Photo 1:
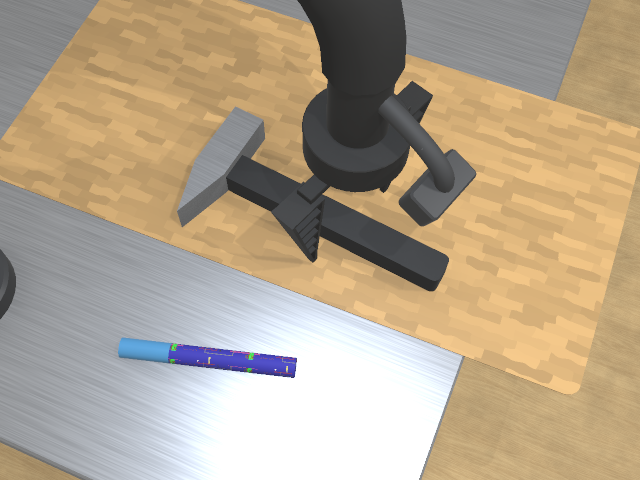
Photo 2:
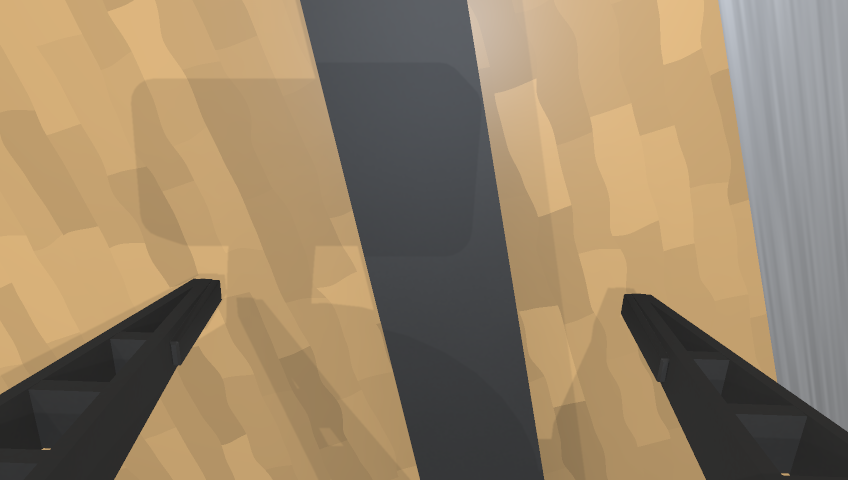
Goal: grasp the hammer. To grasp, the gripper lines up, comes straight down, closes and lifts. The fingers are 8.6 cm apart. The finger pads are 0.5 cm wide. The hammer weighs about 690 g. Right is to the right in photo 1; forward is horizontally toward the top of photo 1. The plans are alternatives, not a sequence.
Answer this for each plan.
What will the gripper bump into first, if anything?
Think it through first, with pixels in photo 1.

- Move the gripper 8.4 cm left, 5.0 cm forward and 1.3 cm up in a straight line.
Path of the gripper's tip: (349, 223) to (252, 165)
Height above the table: 0.9 cm to 2.2 cm
Nothing is in the way.
Answer: Nothing

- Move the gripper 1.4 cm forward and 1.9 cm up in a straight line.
Path of the gripper's tip: (349, 223) to (349, 197)
Height above the table: 0.9 cm to 2.9 cm
Nothing is in the way.
Answer: Nothing
